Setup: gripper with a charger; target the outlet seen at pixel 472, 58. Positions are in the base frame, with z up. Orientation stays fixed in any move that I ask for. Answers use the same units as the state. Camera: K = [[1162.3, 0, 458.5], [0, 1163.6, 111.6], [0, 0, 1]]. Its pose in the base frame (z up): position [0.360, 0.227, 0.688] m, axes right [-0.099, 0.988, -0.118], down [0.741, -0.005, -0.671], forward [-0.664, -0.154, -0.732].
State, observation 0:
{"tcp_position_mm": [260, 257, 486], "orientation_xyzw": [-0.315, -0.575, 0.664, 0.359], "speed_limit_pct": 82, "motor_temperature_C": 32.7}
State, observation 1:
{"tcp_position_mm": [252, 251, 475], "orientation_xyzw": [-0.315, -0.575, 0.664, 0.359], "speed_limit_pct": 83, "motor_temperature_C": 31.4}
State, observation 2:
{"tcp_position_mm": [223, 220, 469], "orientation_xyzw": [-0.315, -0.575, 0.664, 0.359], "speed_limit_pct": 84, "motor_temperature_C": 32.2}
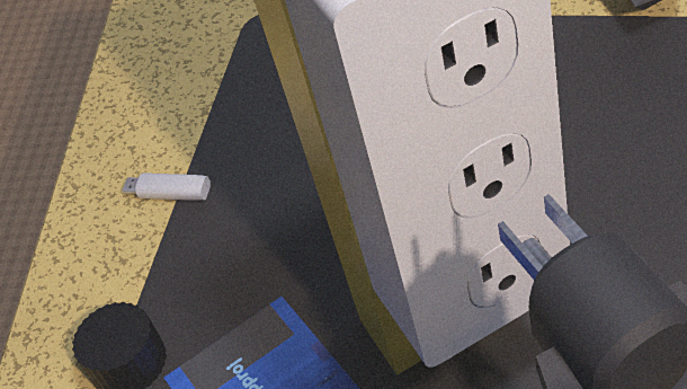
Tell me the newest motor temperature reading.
32.2 C

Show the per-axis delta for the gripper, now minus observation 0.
[-37, -37, -17]

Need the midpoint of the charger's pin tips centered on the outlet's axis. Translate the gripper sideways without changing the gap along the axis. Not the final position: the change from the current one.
[-9, 12, 12]
